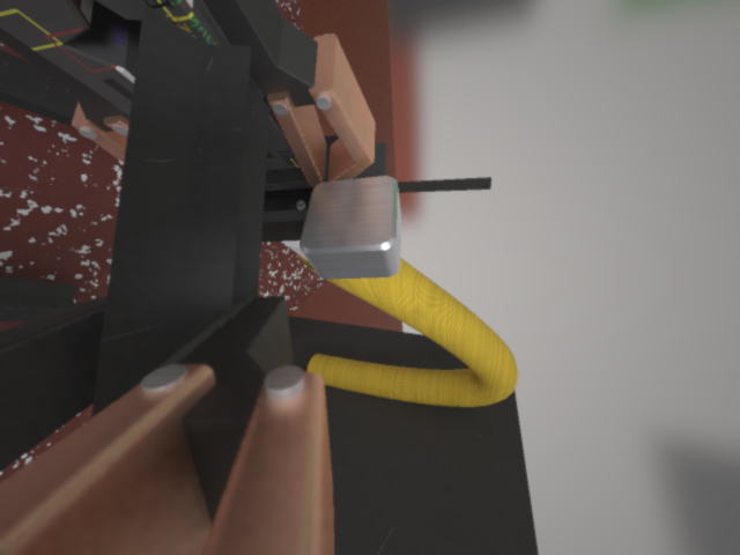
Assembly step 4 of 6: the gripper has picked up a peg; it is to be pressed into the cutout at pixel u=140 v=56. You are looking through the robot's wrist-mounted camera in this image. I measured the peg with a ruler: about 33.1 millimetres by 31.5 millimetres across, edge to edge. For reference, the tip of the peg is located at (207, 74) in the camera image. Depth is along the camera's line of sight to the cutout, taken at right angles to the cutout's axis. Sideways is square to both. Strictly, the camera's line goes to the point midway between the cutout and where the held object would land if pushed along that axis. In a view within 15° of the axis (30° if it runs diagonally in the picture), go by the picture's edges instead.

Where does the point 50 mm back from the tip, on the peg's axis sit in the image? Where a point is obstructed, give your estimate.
(190, 255)
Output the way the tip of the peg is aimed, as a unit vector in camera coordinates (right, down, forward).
[0.02, -0.99, 0.11]
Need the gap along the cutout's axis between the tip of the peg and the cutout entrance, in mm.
5 mm
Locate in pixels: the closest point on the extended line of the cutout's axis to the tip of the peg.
(139, 71)
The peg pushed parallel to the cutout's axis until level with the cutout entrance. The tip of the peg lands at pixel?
(208, 58)
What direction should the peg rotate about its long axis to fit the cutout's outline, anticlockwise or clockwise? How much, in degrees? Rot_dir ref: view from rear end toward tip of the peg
Anticlockwise, 0.1°
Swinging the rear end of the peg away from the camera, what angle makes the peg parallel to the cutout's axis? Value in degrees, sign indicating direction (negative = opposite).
-0.6
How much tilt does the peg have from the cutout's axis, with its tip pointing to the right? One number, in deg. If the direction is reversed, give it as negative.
0.6
